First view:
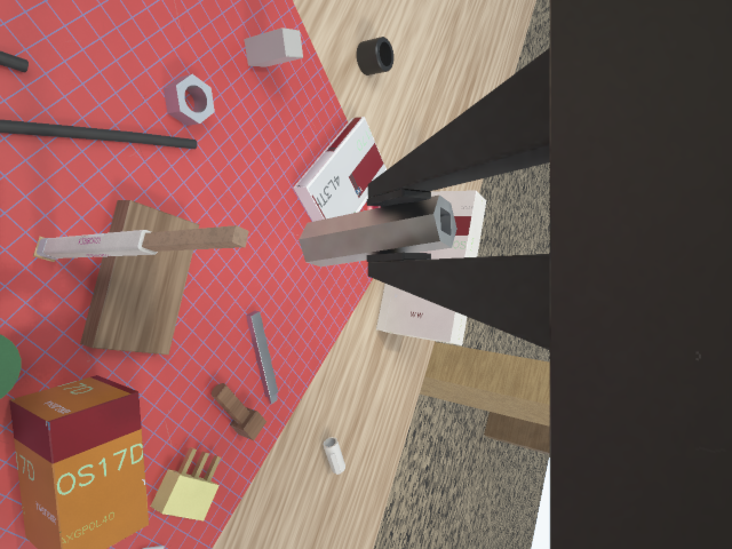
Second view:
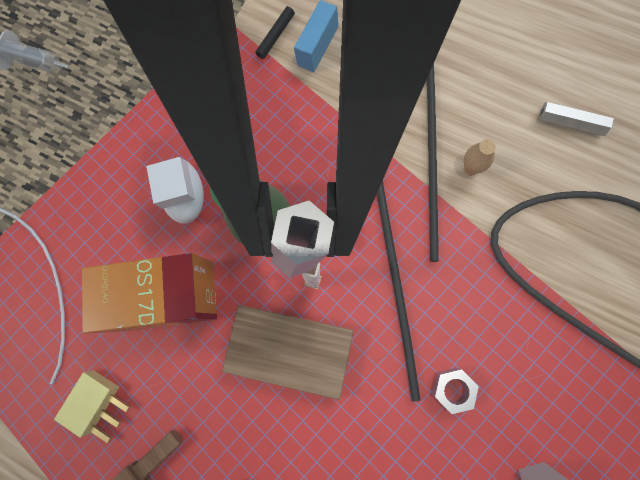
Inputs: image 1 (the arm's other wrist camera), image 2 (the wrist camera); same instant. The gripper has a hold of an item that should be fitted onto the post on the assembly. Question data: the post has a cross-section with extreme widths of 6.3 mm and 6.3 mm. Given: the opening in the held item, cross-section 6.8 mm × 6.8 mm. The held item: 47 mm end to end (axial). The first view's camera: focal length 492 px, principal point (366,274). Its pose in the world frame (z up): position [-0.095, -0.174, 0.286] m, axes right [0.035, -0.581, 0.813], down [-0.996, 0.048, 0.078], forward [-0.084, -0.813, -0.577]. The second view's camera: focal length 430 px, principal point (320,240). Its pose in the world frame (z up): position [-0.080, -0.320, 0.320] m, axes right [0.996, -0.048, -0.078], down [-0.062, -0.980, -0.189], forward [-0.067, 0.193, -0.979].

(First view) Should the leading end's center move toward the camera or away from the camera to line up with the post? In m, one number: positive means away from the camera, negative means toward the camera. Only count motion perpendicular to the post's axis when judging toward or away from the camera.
-0.0045

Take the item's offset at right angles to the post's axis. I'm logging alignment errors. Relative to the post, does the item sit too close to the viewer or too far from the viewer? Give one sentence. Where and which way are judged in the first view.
It sits too far from the viewer.

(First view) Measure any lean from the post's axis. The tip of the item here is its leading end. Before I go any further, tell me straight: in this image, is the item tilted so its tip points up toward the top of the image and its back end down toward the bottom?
No

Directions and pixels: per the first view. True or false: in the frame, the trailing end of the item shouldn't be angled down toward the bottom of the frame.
False

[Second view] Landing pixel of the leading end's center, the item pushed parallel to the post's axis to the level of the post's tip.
(298,265)

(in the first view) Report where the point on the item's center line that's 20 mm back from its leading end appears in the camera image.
(363,236)

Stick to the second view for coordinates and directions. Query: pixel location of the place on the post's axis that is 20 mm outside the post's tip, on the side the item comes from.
(305,246)

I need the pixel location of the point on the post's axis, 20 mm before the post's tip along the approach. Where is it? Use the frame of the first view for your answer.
(281,233)

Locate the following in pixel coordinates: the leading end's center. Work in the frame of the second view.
(293,256)

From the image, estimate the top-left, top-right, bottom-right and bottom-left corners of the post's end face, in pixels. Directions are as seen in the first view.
(235,225), (248,231), (245,247), (231,242)

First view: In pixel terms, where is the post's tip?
(240,236)

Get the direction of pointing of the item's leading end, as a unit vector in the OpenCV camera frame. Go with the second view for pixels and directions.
[-0.11, 0.15, 0.98]

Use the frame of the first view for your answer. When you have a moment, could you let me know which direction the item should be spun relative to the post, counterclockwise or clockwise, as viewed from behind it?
Clockwise

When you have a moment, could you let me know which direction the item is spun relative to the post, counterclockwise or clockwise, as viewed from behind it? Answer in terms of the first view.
Counterclockwise

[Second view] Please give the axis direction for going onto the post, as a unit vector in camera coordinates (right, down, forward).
[0.00, 0.17, 0.99]

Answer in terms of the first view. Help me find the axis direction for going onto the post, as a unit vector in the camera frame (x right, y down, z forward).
[-0.83, 0.00, 0.56]

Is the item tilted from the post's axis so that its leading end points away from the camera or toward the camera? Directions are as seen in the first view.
toward

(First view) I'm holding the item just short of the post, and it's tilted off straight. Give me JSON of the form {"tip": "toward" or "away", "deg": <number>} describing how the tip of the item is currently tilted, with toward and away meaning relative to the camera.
{"tip": "toward", "deg": 2}

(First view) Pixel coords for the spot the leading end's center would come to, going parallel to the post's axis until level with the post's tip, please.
(251,247)

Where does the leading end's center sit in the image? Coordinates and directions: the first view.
(313,245)

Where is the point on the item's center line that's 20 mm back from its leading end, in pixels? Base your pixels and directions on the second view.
(296,248)

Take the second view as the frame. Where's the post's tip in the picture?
(307,253)

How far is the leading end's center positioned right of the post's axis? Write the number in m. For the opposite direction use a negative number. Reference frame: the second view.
-0.0038

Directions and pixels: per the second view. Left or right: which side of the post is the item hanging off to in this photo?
left
